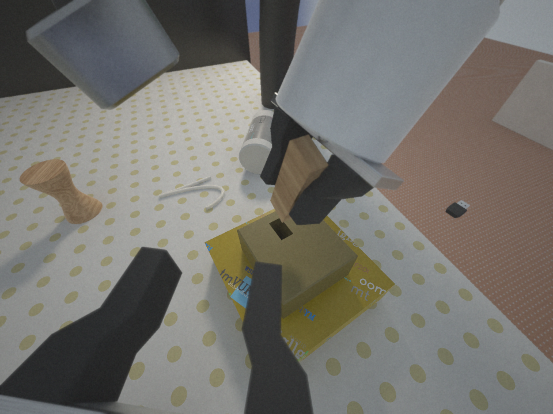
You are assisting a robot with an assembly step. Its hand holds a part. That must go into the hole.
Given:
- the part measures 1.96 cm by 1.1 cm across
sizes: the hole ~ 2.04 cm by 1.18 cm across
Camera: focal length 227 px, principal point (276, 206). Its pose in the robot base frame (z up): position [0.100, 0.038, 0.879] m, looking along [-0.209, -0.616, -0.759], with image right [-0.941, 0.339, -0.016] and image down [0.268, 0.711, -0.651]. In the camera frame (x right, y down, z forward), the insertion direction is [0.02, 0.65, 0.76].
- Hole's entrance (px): (280, 228)
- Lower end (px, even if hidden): (282, 209)
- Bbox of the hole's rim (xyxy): [268, 217, 293, 240]
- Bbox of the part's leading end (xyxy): [271, 197, 292, 221]
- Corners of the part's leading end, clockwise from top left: (271, 201), (281, 197), (292, 216), (282, 221)
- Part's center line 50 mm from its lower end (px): (298, 175)
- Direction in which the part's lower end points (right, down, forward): [-0.16, 0.39, 0.91]
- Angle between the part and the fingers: 35°
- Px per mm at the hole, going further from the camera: 1.0
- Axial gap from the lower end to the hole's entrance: 26.8 mm
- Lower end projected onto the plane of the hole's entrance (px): (282, 229)

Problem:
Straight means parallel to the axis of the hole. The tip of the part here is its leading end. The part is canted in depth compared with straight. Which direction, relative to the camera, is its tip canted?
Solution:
Away from the camera

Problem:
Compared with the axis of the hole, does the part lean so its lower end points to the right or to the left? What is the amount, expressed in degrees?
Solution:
Left, 10°

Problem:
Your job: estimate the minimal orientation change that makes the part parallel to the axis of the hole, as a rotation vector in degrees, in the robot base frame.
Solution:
[20, 4, 0]

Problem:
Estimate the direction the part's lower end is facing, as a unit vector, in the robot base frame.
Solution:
[0.07, -0.34, -0.94]
